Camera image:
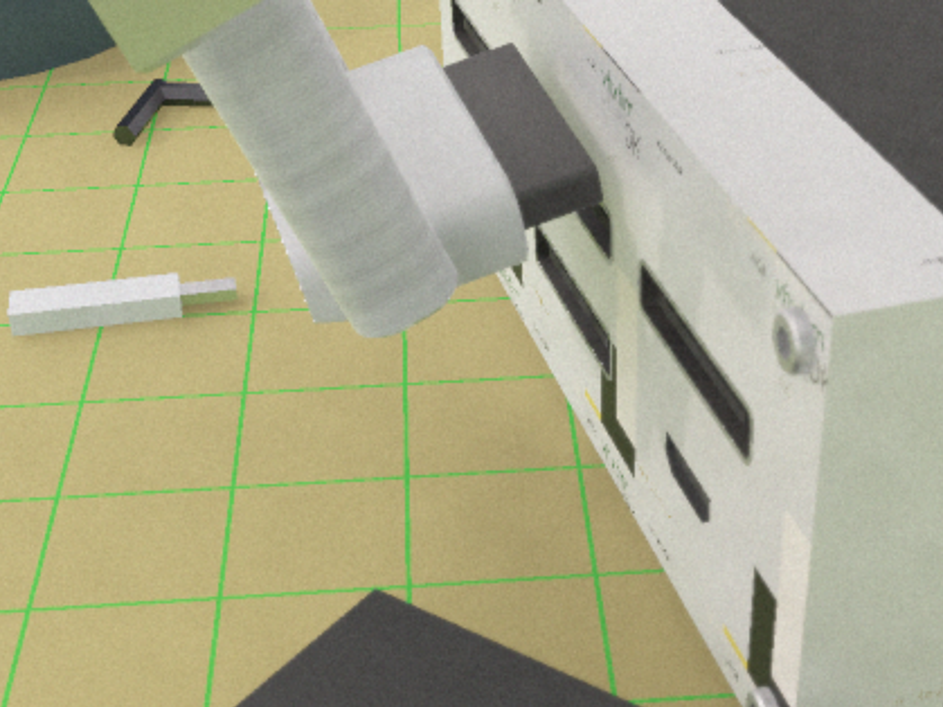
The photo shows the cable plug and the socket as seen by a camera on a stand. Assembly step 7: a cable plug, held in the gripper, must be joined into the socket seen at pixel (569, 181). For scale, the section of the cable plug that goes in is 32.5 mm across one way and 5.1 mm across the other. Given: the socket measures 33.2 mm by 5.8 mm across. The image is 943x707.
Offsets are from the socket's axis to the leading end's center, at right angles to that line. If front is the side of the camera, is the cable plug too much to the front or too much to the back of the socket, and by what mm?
Too much to the front, 7.4 mm.
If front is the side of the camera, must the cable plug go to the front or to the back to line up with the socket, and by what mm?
To the back, 7.4 mm.
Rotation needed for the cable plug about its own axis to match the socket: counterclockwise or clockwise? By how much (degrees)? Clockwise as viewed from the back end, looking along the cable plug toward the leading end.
counterclockwise, 6 degrees
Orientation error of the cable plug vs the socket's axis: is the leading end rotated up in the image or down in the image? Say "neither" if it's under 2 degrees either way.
up
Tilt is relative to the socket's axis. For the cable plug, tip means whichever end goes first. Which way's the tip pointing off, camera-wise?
Toward the camera.
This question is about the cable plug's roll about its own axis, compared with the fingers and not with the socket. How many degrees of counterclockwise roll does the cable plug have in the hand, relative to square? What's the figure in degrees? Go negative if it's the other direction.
-6
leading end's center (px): (556, 117)
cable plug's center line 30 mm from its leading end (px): (322, 202)
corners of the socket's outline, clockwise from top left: (532, 108), (611, 219), (611, 262), (533, 149)
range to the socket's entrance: 22.0 cm
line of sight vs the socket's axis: 75 degrees
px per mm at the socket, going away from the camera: 2.1
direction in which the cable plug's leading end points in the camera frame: [0.93, -0.36, 0.09]
